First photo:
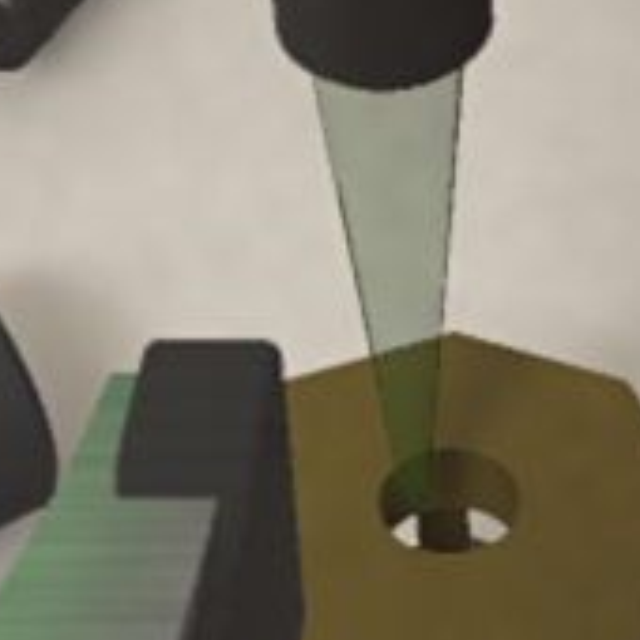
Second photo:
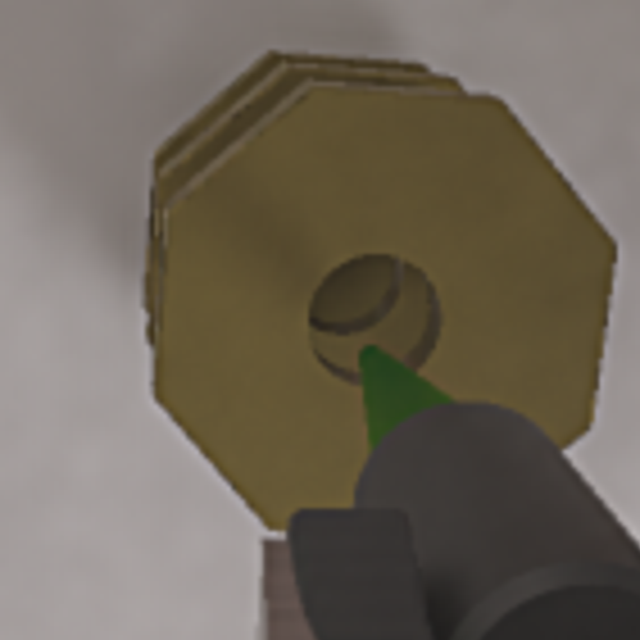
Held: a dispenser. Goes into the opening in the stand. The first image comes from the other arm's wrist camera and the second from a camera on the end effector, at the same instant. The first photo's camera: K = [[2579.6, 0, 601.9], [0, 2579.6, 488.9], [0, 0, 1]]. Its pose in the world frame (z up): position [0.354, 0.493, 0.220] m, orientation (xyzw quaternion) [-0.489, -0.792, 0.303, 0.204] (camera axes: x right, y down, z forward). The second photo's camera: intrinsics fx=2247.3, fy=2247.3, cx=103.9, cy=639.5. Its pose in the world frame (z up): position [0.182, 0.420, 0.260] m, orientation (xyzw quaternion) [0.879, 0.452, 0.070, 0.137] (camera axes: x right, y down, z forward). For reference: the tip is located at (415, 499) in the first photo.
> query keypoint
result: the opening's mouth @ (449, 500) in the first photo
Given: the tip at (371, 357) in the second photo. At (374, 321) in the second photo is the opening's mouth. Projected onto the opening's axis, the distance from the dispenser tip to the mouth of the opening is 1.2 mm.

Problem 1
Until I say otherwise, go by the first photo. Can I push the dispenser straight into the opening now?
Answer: No. Move the dispenser 3 mm to the right and 1 mm further from the camera. Then push it straight in.
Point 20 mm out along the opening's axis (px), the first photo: (445, 330)
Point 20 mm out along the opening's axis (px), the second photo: (402, 362)
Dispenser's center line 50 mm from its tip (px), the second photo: (460, 506)
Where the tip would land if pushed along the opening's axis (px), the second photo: (369, 354)
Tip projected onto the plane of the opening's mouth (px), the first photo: (415, 509)
